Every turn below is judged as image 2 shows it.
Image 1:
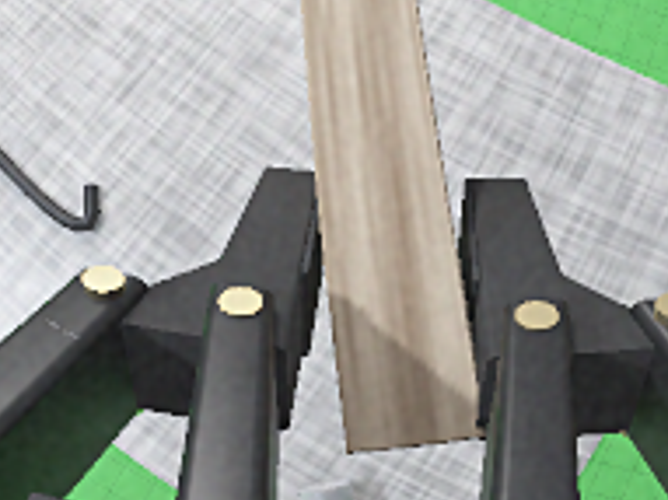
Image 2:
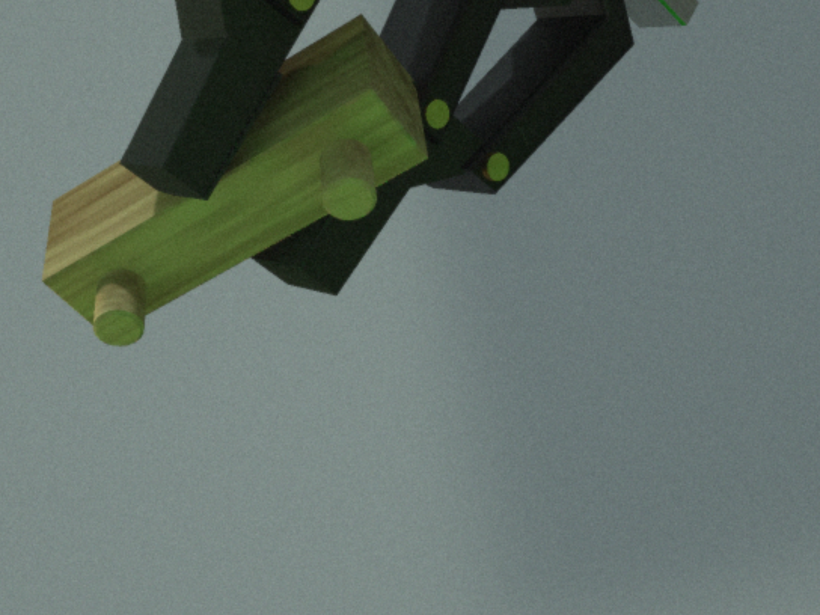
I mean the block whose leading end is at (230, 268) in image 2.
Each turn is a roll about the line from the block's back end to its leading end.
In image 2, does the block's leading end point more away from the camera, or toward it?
toward

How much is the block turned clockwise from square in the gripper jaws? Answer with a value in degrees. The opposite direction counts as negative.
10

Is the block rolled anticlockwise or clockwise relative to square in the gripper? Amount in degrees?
10 deg clockwise
